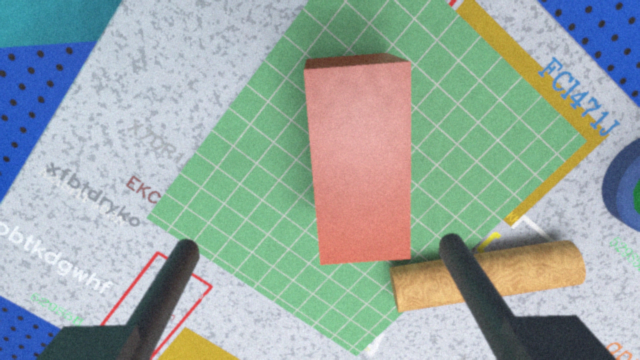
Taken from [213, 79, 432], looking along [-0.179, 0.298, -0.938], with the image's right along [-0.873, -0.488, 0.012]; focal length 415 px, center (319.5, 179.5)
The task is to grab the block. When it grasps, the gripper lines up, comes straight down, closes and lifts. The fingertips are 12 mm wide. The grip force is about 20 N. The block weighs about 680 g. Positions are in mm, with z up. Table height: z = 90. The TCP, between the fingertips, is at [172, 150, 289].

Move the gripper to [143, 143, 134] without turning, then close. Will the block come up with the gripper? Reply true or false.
true

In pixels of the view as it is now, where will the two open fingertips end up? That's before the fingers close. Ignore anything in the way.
[292, 156] and [417, 154]

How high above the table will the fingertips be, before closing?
44 mm
